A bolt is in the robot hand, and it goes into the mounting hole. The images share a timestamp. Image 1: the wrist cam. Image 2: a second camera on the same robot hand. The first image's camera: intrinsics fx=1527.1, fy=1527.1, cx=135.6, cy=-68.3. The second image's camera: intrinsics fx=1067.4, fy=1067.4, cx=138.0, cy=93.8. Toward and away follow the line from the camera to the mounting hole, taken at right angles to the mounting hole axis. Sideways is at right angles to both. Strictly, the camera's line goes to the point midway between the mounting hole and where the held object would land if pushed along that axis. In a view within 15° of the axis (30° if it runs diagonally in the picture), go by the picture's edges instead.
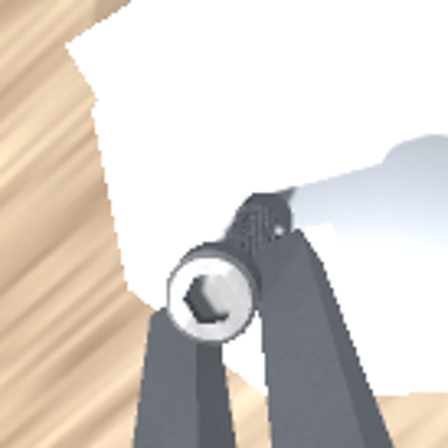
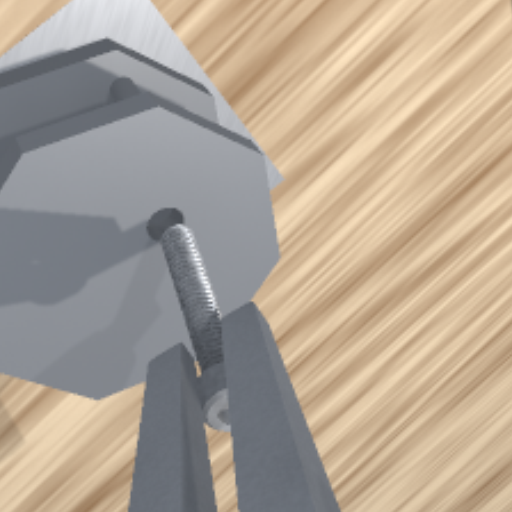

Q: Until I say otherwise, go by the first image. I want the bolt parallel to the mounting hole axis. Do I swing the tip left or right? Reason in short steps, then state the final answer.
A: Tip at (253, 225)
30 mm back along its center line: (221, 278)
If it were straight, that would be at (183, 302)
The difference has a component of 37.5 px right
At about 9.32 px/mm, that's 37.5 / 9.32 = 4.0 mm
Its tail end leans asin(4.0 / 30) = 8° that way, so its tip points left
=> right
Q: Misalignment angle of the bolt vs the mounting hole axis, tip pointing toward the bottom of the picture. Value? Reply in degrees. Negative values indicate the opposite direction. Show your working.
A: Tip at (253, 225)
30 mm back along its center line: (221, 278)
If it were straight, that would be at (183, 302)
The difference has a component of 25.9 px toward the top of the picture
At about 9.39 px/mm, that's 25.9 / 9.39 = 2.8 mm
Its tail end leans asin(2.8 / 30) = 5° that way, so its tip points toward the bottom of the picture
=> 5
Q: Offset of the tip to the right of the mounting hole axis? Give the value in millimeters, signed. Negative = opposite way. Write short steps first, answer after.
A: Tip at (253, 225), mounting hole at (265, 218)
Gap along the axis ≈ 4.0 mm
Pushed straight in, it lands at (260, 216)
Its miss has a component of 4.8 px left
Scale that way ≈ 7.82 px/mm
Offset = 4.8 / 7.82 = 0.6 mm
=> -0.6
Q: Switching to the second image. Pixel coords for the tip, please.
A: (176, 237)
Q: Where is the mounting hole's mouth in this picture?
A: (165, 224)
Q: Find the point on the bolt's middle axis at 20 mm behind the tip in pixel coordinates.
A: (203, 318)
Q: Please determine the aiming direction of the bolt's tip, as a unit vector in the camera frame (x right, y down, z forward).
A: [-0.18, -0.53, 0.83]
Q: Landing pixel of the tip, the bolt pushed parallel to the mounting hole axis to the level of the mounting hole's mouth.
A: (168, 224)
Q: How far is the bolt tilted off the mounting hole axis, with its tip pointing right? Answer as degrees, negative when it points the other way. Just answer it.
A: 9
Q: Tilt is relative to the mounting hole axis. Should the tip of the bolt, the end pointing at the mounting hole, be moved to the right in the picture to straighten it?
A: No
